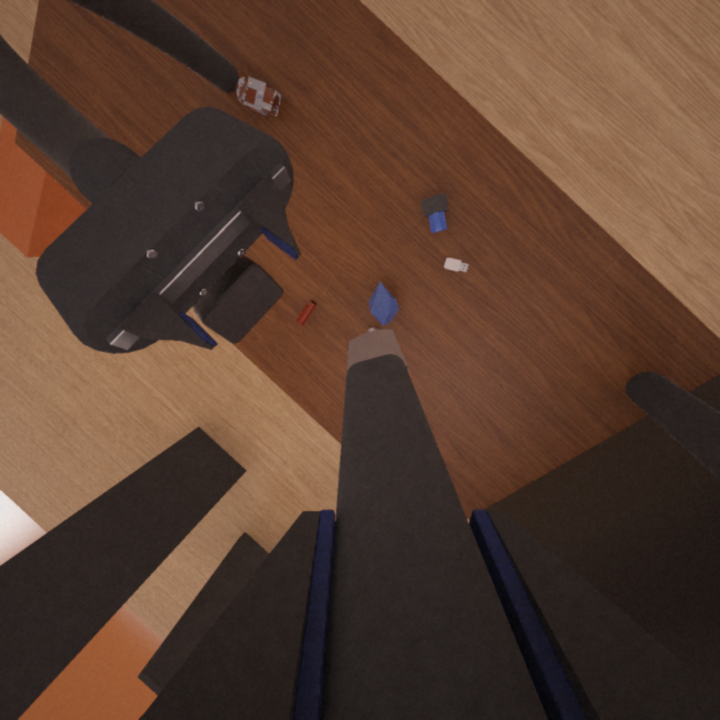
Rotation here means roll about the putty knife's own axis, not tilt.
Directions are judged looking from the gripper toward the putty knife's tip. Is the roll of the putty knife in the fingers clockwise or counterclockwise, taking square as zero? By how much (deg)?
counterclockwise, 16 degrees

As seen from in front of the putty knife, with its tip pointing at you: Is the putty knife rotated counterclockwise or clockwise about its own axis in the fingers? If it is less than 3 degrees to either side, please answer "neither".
clockwise

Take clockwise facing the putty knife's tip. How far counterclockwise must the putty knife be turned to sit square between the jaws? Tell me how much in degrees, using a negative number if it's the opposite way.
16
